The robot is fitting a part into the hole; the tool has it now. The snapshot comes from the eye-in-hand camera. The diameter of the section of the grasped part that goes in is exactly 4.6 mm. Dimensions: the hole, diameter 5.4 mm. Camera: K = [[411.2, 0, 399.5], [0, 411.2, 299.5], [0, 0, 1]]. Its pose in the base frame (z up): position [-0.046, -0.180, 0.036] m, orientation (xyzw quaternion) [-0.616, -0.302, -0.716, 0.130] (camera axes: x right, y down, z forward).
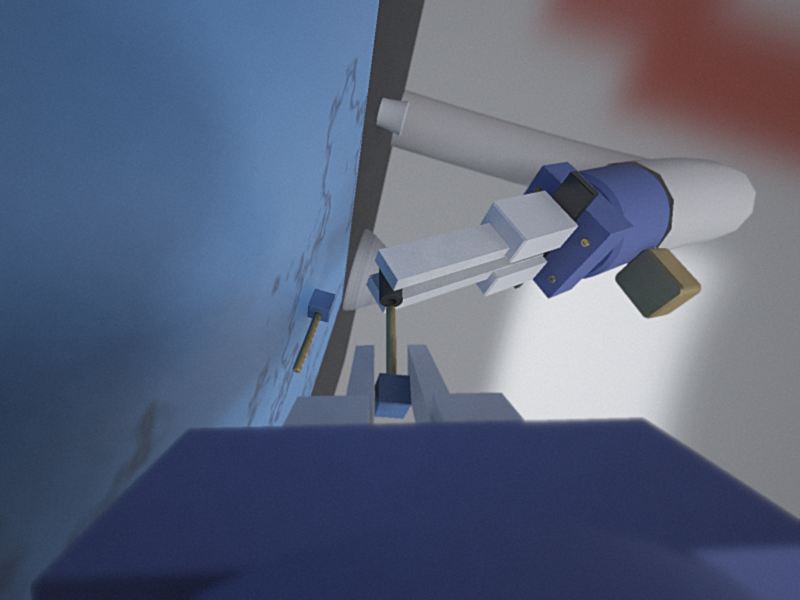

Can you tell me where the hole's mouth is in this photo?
(391, 301)

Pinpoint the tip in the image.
(390, 308)

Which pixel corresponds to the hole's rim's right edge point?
(396, 301)

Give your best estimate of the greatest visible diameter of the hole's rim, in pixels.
11

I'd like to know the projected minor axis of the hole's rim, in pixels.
6

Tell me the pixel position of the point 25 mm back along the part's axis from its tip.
(391, 352)

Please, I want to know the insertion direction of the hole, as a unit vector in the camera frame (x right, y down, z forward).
[-0.03, -0.82, 0.56]

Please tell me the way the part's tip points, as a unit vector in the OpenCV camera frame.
[-0.02, -0.77, 0.64]

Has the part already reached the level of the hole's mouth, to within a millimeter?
Yes

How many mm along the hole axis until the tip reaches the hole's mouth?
0.8 mm

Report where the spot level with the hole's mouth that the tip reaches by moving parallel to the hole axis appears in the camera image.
(390, 306)

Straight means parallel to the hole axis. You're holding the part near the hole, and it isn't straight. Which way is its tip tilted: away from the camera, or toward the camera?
away

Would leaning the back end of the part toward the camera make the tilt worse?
Yes

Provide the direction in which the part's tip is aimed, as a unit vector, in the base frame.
[0.09, 0.98, -0.19]

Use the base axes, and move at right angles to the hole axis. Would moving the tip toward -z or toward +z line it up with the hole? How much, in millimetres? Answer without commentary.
0.6 mm -z

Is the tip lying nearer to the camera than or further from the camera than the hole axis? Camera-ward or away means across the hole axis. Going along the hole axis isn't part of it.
Further

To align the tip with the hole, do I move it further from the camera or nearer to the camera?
Nearer

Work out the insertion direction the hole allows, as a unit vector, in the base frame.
[0.00, 0.98, -0.22]

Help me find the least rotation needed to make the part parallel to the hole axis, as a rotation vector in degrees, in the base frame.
[-2, 1, 5]

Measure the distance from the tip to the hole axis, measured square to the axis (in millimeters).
4.2
